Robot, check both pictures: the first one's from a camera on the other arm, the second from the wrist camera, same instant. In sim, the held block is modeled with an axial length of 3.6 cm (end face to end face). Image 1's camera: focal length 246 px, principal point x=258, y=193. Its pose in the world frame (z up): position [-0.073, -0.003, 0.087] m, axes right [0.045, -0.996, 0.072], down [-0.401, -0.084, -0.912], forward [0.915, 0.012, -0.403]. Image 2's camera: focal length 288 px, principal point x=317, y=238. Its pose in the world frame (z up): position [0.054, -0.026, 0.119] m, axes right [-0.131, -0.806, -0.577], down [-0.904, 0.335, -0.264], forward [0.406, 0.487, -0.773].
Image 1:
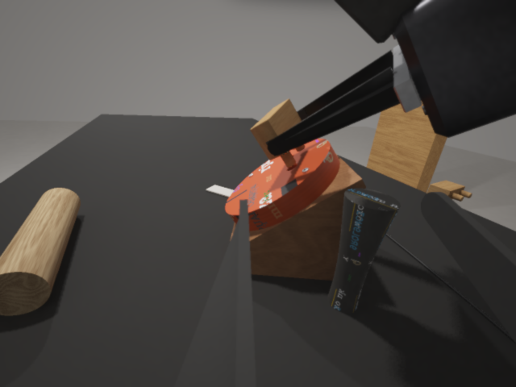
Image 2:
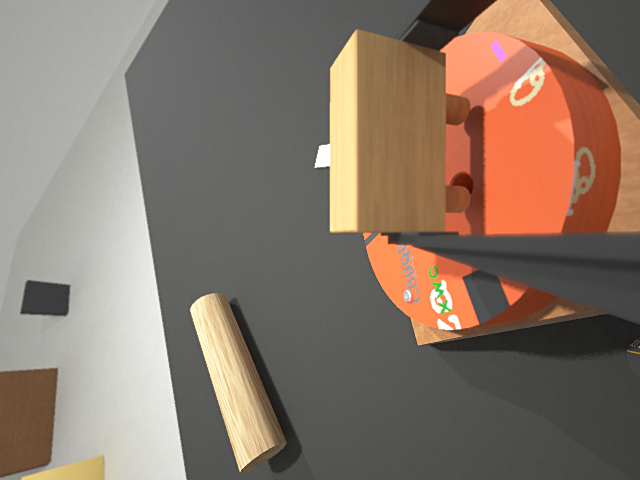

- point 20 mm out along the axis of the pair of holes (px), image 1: x=276, y=140
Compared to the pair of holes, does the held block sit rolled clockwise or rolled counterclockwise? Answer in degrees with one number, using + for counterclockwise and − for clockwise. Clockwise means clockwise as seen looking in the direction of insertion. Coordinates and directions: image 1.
-26
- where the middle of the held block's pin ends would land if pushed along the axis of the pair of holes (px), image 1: x=298, y=160
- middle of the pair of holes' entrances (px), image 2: x=446, y=154
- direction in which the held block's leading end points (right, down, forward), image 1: [0.54, 0.78, 0.32]
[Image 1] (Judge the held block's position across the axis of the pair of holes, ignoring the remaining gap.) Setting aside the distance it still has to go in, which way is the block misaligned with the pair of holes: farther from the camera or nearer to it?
Nearer
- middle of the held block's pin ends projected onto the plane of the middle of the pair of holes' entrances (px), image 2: x=469, y=156
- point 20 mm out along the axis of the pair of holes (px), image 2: x=390, y=148
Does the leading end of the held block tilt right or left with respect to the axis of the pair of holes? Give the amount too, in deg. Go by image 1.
left, 1°
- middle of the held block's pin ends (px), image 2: x=461, y=155
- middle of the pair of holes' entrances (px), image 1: x=290, y=162
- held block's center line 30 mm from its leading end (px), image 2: x=364, y=143
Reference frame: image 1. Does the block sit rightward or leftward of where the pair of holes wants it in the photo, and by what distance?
Rightward, 6.0 mm
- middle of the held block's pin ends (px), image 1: x=296, y=156
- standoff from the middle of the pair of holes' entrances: 3.0 mm
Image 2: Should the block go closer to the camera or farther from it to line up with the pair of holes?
Farther
